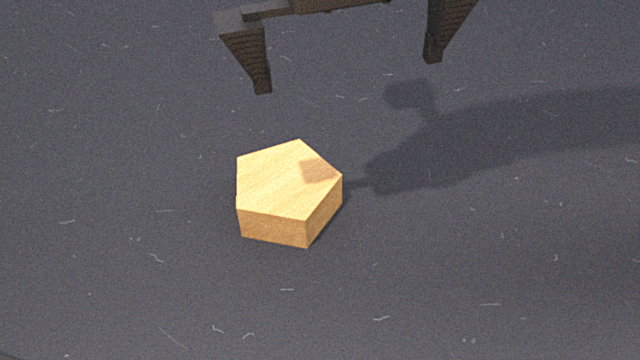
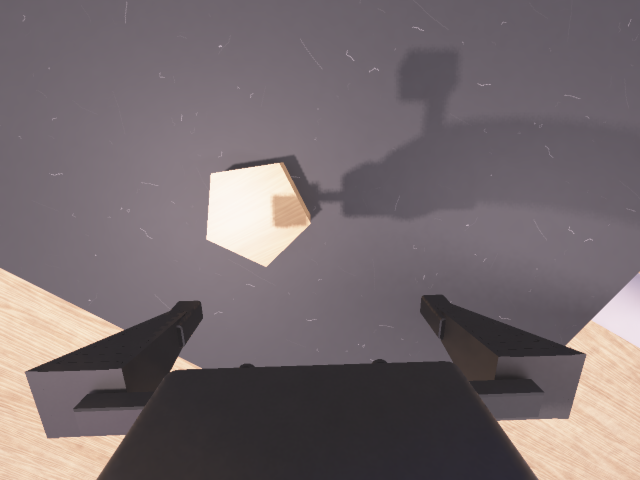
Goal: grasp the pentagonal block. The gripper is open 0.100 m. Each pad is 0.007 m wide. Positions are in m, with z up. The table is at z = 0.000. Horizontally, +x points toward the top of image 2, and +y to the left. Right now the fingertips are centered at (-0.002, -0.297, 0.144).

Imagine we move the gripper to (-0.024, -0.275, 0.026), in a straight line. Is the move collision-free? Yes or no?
Yes
